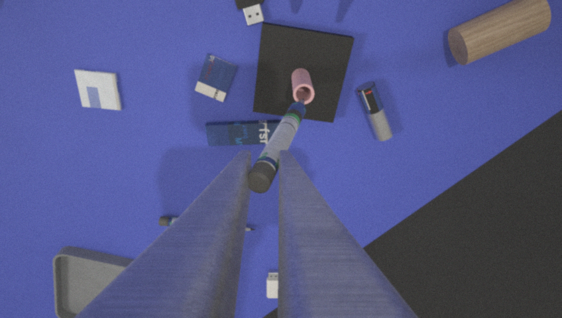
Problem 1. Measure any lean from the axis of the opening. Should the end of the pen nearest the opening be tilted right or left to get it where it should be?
left
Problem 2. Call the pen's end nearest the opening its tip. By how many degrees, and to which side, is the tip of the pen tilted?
14° to the right
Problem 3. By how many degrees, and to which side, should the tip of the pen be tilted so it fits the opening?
14° to the left
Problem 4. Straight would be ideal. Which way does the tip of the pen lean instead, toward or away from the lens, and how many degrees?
Away from the lens, 3°
